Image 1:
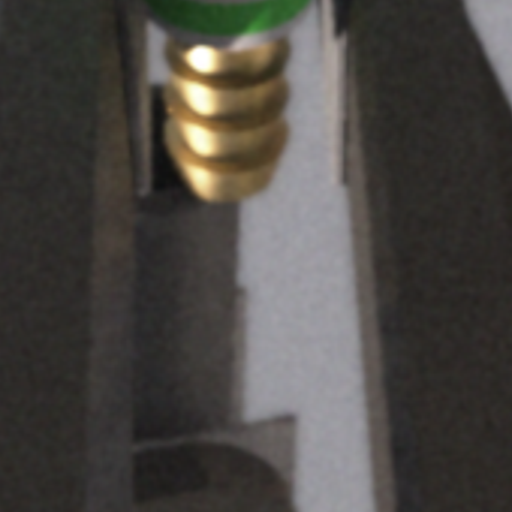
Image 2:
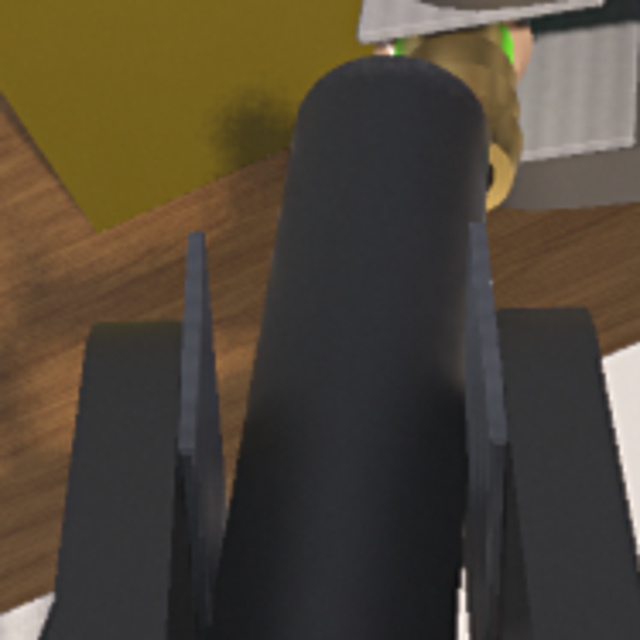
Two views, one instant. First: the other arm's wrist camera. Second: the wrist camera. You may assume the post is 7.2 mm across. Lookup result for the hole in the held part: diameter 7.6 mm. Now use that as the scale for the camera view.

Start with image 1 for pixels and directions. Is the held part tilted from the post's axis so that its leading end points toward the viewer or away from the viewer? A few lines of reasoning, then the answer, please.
Leading end at (154, 143)
20 mm back along its center line: (153, 347)
If it were straight, that would be at (161, 369)
The difference has a component of 20.4 px away from the viewer
At about 11.4 px/mm, that's 20.4 / 11.4 = 1.8 mm
Its back end leans asin(1.8 / 20) = 5° that way, so its leading end points toward the viewer
Final answer: Toward

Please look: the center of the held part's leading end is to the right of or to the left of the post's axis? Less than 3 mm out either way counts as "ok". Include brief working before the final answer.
Leading end at (154, 143), post at (227, 168)
Gap along the axis ≈ 0.6 mm
Pushed straight on, it lands at (153, 135)
Its miss has a component of 73.4 px to the left
Scale that way ≈ 16.98 px/mm
Offset = 73.4 / 16.98 = 4.3 mm
Final answer: Left

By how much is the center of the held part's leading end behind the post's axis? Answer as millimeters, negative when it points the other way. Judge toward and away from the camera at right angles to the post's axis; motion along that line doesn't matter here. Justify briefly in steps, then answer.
Image 1: leading end at (154, 143), post at (227, 168)
Image 2: leading end at (392, 134), post at (463, 177)
Let g be the gap along the axis, d the offset away from image 1's camera, and s the offset to the right in image 1
s ≈ -4.3 mm
In image 1 it looks -1.5 mm out along the axis: 0.74 g - 0.68 d - 0.02 s = -1.5
In image 2 it looks -3.7 mm across the axis (right is positive): -0.99 d + 0.16 s = -3.7
Solving: g = 0.7 mm, d = 3.0 mm
Final answer: 3.0
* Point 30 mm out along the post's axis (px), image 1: (229, 495)
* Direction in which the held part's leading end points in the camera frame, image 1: [0.01, -0.73, -0.68]
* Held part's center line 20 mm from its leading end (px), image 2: (363, 375)
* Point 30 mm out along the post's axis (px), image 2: (492, 565)
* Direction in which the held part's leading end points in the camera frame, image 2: [0.11, -0.71, 0.69]
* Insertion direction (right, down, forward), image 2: [0.01, -0.72, 0.69]
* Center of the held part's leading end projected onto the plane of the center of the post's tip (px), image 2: (392, 128)

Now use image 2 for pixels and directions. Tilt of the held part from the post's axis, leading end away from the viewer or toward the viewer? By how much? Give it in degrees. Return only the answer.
1 degree away
